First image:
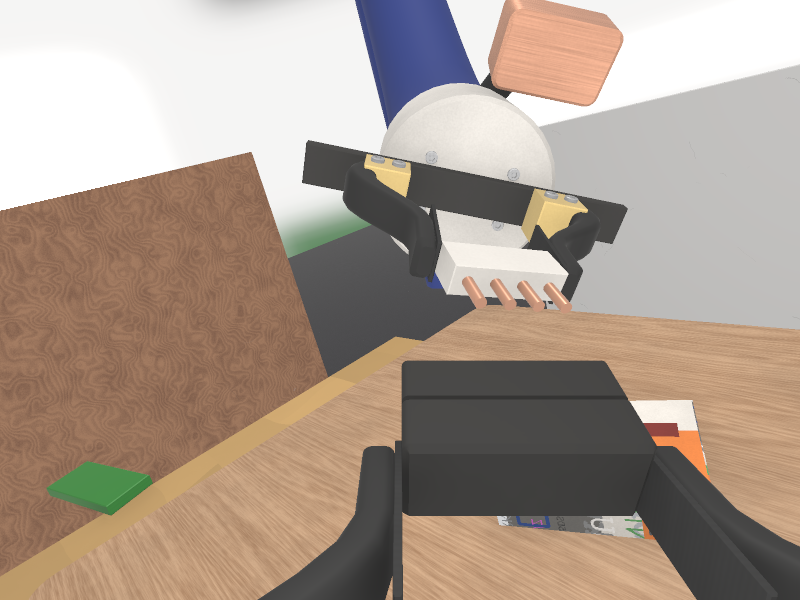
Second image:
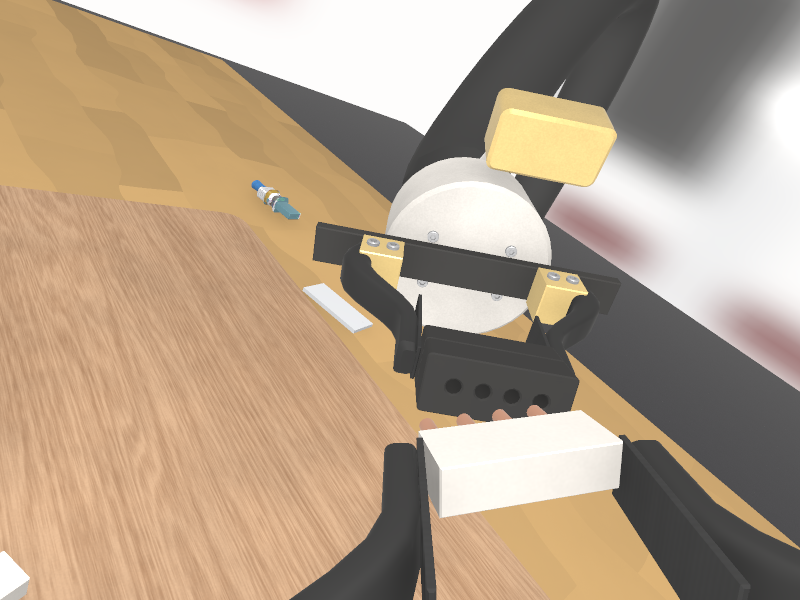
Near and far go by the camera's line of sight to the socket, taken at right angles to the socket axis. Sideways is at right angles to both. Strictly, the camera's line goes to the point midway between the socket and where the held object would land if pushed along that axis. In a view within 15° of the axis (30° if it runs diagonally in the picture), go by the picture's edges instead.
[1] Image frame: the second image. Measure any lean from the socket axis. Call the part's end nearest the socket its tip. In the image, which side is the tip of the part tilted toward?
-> Left
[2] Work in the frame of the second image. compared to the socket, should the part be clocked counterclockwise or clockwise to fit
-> clockwise
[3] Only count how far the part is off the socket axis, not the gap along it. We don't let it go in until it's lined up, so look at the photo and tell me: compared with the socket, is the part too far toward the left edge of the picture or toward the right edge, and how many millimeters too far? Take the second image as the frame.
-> Toward the left edge, 5 mm
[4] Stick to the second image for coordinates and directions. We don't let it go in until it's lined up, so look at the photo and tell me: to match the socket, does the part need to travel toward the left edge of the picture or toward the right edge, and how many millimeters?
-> Toward the right edge, 5 mm
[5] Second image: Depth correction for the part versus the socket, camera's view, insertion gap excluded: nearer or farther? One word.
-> farther
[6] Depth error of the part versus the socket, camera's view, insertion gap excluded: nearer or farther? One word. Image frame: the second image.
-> nearer
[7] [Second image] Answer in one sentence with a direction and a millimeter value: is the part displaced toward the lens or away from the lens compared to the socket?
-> It is displaced 10 mm toward the lens.
